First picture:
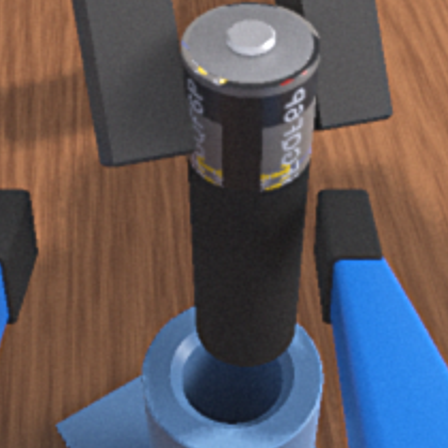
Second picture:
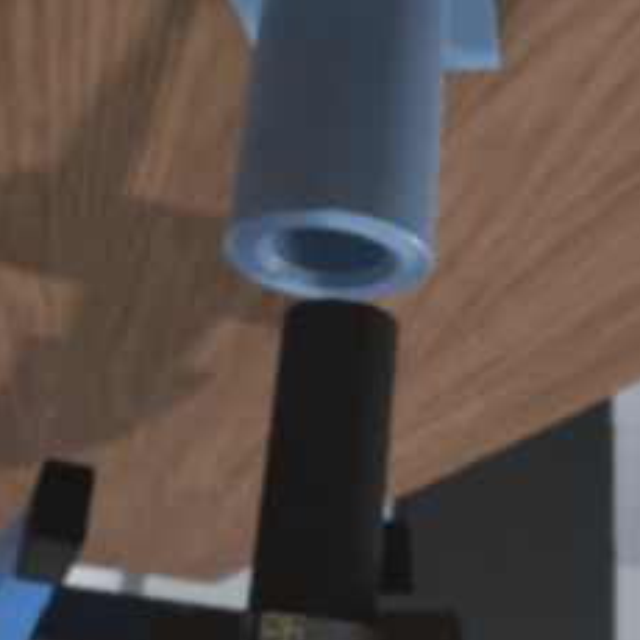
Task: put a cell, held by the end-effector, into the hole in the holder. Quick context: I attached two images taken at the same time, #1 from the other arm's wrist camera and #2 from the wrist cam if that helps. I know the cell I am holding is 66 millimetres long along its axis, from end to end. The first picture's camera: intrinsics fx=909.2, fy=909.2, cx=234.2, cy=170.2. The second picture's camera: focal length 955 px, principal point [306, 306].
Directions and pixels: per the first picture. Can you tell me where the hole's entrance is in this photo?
[232, 371]

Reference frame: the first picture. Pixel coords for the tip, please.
[245, 324]

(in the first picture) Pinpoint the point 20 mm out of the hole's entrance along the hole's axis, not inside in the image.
[232, 310]

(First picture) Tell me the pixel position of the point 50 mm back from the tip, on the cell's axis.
[249, 124]

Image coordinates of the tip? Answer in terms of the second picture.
[341, 319]

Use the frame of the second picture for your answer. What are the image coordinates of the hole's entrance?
[326, 260]

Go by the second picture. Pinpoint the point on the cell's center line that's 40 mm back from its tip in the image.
[314, 578]

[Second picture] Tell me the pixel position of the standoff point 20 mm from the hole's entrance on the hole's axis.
[313, 375]

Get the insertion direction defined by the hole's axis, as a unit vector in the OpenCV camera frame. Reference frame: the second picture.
[0.11, -0.92, 0.37]

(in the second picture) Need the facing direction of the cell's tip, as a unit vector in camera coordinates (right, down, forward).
[0.11, -0.92, 0.37]

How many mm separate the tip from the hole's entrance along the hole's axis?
11 mm

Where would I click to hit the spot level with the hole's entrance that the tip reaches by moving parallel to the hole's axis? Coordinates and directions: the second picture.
[347, 256]

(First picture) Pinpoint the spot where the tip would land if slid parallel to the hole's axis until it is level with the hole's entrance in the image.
[245, 357]

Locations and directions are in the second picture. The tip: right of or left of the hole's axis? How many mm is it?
right, 3 mm

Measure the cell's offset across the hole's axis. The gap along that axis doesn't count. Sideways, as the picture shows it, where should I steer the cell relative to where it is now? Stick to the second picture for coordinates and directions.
Further left

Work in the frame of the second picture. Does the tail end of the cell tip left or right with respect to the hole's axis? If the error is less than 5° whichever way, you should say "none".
none

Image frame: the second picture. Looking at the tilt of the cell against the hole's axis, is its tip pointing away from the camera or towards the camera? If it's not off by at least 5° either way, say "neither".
neither

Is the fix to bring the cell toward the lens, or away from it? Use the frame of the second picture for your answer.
Away from the lens, 2 mm.

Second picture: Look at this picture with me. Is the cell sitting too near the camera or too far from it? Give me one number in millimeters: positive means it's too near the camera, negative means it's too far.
+2 mm
